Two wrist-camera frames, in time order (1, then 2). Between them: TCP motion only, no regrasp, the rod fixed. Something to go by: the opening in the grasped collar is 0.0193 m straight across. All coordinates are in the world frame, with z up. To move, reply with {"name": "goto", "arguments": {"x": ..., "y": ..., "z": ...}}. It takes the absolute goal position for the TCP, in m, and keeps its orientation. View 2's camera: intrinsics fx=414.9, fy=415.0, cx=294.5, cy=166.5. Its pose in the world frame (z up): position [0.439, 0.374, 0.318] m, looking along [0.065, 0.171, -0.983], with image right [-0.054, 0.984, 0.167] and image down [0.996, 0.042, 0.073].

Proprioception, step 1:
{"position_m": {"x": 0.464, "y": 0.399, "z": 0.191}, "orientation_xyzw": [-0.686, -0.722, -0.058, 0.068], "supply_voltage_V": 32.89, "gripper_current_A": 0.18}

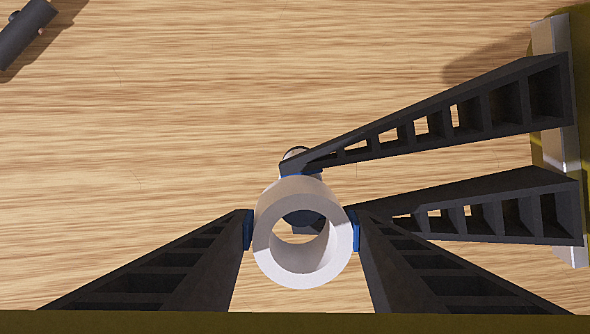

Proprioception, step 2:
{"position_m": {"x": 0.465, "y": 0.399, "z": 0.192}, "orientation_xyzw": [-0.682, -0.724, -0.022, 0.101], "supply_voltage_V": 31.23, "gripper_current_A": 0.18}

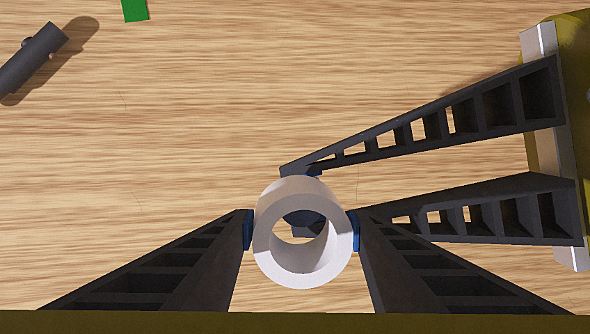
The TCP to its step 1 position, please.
{"name": "goto", "arguments": {"x": 0.464, "y": 0.399, "z": 0.191}}
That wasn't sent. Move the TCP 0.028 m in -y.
{"name": "goto", "arguments": {"x": 0.465, "y": 0.371, "z": 0.192}}
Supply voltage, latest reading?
31.23 V
